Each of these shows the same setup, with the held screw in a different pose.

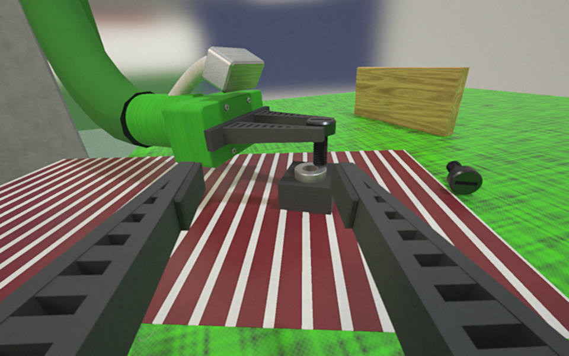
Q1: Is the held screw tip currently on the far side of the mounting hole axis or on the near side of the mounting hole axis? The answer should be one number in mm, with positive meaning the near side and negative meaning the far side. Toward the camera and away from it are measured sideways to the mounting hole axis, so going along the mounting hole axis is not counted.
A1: -5
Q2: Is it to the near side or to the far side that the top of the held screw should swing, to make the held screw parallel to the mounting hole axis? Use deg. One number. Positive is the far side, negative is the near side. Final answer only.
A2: -1
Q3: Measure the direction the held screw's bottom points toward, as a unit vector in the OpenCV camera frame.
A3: [0.04, 0.90, 0.43]
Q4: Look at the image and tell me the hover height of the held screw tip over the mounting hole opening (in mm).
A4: 2

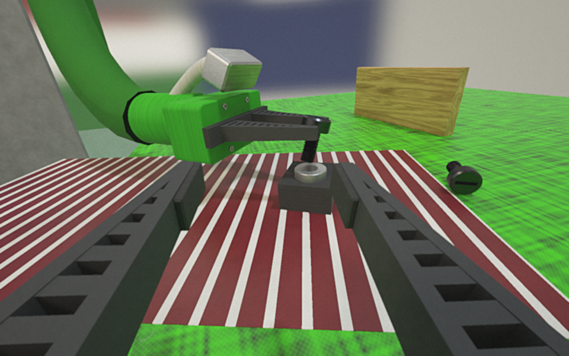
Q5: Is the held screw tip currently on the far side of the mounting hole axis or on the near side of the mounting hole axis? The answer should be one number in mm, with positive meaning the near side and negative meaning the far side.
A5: -8
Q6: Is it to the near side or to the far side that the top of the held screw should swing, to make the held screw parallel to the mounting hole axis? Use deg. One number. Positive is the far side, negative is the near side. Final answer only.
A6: -6
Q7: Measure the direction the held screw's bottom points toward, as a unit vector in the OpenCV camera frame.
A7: [-0.20, 0.91, 0.35]
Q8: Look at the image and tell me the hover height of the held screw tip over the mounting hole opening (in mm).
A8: 3

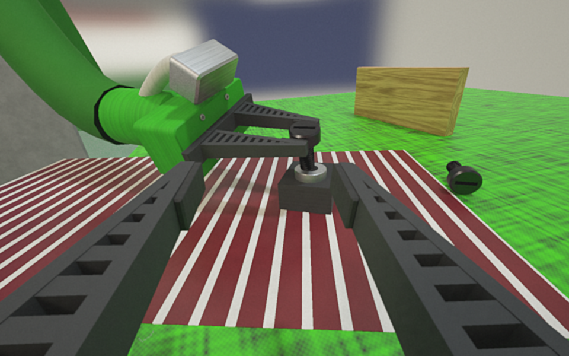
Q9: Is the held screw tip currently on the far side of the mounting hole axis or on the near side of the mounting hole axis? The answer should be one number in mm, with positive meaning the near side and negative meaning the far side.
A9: 1
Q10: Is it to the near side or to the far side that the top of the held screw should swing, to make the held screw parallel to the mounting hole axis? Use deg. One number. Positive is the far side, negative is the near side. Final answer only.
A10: 17
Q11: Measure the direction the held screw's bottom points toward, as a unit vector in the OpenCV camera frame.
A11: [0.12, 0.73, 0.67]
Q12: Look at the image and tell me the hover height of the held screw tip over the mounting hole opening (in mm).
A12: 2

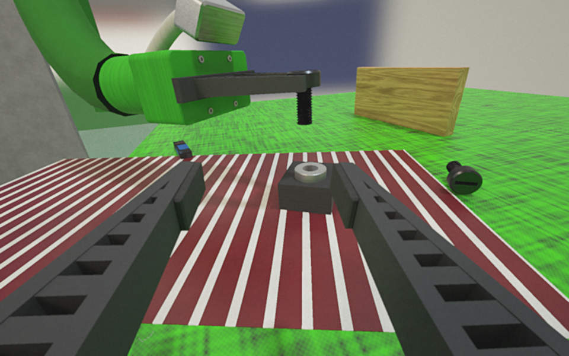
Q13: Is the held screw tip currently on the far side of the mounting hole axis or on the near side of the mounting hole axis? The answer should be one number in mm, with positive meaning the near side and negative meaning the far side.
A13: 0
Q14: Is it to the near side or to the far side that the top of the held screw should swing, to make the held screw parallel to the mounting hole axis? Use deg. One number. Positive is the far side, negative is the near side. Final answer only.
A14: 0
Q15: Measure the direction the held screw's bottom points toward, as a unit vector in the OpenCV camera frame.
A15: [0.06, 0.90, 0.43]
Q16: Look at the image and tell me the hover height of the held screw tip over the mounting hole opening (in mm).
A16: 36

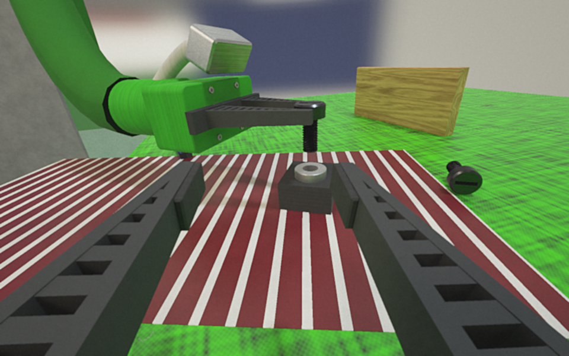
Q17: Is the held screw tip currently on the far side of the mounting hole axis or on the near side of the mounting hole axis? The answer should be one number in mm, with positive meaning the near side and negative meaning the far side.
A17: 0
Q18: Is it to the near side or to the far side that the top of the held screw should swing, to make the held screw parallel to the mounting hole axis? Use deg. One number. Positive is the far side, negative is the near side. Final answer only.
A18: 0
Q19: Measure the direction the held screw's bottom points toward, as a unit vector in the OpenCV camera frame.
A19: [0.05, 0.90, 0.44]
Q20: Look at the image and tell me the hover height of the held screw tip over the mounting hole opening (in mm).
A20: 15

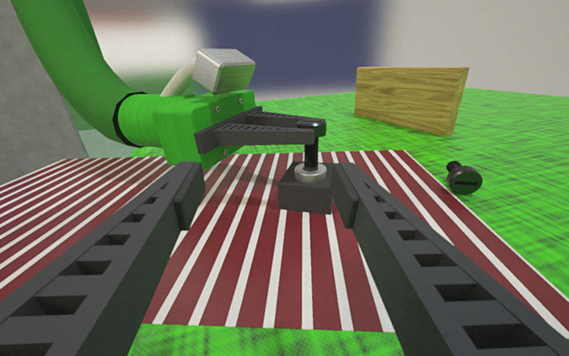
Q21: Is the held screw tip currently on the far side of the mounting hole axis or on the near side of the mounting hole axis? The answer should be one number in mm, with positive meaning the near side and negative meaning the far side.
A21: -2
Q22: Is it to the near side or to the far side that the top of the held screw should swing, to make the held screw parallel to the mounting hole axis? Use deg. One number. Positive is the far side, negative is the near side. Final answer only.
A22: -3
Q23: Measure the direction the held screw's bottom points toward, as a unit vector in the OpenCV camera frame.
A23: [0.03, 0.92, 0.39]
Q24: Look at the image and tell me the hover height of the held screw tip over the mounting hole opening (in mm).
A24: 1

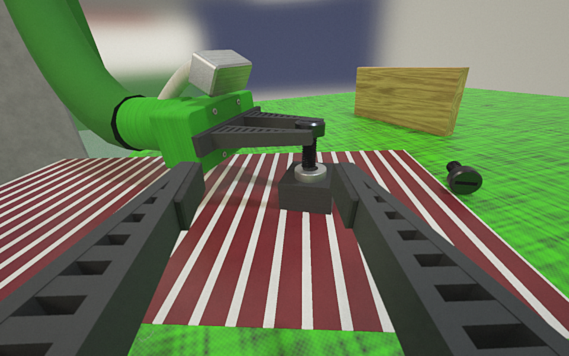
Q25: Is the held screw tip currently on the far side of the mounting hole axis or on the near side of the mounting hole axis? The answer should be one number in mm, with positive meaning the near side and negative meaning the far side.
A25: 0
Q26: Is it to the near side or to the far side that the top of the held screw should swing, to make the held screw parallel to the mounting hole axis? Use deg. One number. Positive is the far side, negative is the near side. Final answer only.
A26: -4
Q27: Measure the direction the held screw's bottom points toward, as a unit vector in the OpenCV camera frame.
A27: [0.00, 0.92, 0.38]
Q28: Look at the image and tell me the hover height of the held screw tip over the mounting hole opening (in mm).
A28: 2

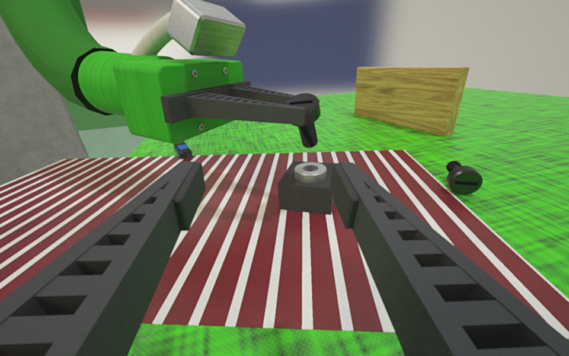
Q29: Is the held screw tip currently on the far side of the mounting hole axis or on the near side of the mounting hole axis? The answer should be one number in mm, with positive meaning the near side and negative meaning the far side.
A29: 4
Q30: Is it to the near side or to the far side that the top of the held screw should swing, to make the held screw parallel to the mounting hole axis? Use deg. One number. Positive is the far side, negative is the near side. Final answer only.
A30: 26
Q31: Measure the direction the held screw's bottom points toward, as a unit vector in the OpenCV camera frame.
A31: [0.25, 0.61, 0.75]
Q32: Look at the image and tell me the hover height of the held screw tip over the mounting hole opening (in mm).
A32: 22
